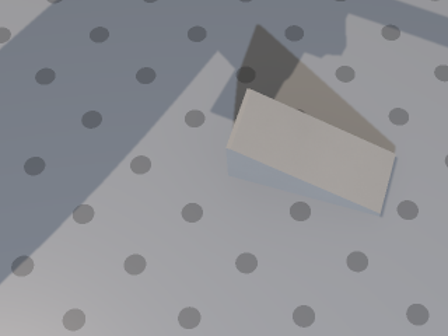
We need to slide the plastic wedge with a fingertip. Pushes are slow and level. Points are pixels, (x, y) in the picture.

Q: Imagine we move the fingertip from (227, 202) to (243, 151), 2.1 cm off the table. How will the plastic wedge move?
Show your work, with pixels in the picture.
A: In the picture, it goes mostly up.
The center of mass is at (292, 151). Projected to the push's height, it's at (293, 138).
The push's line passes left of the center of mass.
Pushing up, left of the center of mass, turns it clockwise.
Answer: It slides, and turns clockwise by about 10° (seen from above).
